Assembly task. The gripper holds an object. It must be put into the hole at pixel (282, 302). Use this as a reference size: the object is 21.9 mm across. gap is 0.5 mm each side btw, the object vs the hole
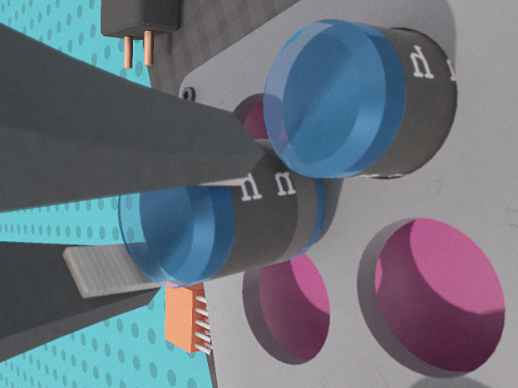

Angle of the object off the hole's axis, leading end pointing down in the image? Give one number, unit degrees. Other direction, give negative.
-4
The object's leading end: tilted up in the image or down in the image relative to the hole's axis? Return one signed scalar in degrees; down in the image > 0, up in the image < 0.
-4
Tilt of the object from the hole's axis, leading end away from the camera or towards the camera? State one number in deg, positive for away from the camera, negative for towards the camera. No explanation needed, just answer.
7
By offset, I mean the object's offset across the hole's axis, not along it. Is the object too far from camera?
No
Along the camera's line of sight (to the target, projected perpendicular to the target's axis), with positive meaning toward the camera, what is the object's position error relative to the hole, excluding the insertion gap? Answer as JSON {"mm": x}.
{"mm": 5.9}
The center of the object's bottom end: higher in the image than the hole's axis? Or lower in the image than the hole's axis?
higher
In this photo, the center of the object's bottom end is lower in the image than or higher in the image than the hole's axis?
higher
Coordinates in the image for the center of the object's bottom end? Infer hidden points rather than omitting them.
(280,198)
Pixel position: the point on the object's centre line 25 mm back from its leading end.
(177,214)
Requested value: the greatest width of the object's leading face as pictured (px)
98 px
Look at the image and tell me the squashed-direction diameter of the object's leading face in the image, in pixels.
78 px
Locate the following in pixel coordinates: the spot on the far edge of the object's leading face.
(244,206)
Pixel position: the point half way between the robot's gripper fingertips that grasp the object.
(190,215)
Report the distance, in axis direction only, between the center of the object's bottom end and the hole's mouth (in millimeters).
2.3 mm
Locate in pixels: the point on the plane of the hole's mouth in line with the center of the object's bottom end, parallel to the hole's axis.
(289,198)
